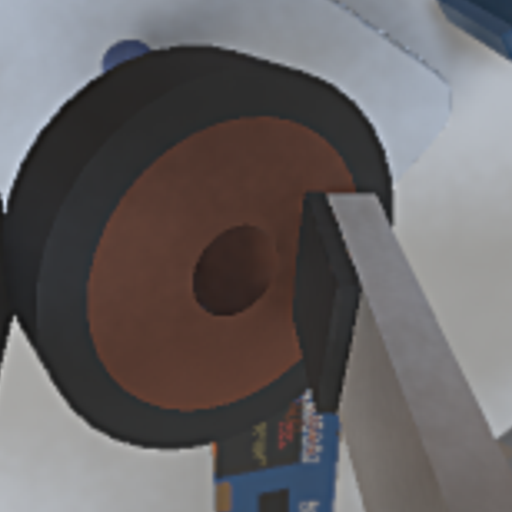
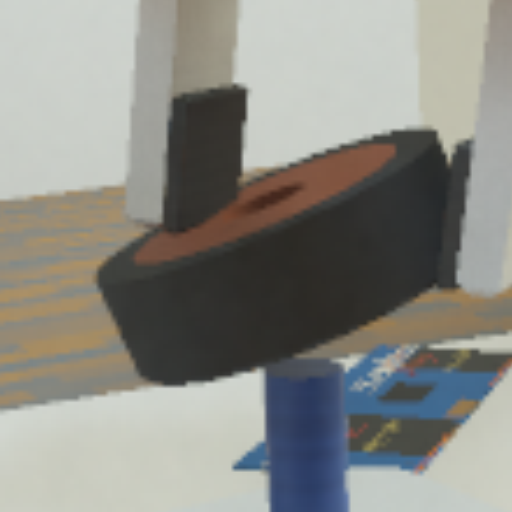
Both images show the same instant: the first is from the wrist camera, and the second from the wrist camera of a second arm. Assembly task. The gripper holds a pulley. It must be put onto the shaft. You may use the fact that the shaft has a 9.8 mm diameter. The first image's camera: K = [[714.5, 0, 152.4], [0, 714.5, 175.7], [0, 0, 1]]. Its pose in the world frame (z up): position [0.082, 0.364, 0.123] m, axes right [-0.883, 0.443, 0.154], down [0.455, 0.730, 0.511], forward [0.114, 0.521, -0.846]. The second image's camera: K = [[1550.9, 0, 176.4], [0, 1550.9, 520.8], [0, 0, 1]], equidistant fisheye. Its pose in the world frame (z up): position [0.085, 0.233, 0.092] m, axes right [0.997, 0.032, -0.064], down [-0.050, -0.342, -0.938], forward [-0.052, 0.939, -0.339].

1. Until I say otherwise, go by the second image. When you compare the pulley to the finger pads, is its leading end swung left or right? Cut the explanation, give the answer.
Right
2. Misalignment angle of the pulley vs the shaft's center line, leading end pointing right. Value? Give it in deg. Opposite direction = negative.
+20
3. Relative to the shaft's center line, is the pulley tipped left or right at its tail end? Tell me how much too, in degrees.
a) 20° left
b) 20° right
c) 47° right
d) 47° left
a
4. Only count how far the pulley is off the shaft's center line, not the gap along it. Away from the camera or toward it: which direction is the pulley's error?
Away from the camera.
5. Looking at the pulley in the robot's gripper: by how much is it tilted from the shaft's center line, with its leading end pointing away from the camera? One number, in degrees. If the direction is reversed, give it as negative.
+2
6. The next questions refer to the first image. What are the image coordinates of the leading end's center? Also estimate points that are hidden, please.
(176, 224)
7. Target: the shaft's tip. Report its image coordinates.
(166, 178)
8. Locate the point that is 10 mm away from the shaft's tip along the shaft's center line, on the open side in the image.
(181, 222)
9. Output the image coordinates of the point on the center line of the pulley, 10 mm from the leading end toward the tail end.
(219, 258)
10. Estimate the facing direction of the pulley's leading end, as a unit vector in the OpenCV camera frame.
[-0.44, -0.31, 0.84]
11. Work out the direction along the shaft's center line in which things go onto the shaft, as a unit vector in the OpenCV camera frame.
[-0.15, -0.51, 0.85]
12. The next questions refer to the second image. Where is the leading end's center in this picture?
(308, 303)
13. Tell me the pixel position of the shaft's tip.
(303, 367)
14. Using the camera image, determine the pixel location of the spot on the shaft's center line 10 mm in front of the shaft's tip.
(299, 285)
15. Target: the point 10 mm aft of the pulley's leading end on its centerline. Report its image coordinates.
(275, 227)
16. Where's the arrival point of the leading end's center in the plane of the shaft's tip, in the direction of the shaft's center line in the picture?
(310, 363)
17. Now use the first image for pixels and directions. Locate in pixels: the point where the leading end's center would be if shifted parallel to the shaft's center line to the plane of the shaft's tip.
(165, 192)
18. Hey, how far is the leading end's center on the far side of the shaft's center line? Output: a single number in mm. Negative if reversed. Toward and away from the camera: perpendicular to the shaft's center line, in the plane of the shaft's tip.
+1.9
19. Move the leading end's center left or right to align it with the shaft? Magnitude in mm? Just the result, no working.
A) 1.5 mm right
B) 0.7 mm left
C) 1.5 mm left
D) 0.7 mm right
D
